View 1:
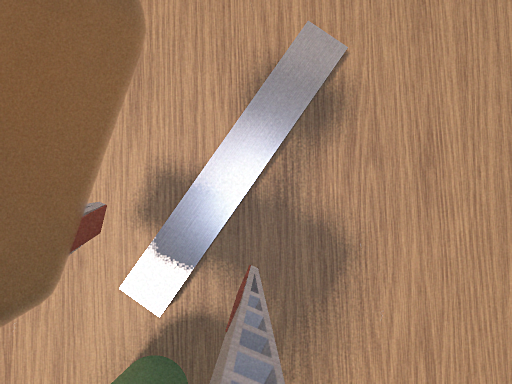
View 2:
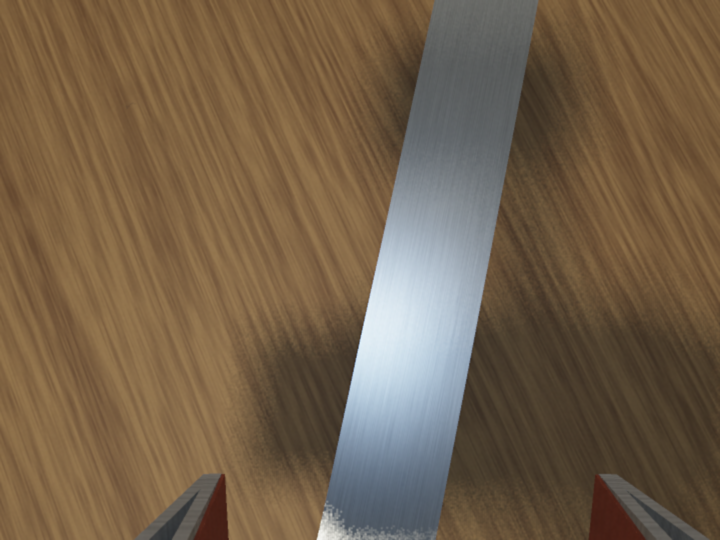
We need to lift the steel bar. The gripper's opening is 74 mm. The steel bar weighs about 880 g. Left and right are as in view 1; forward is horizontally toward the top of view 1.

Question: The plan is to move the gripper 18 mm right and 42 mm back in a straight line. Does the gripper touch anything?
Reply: No
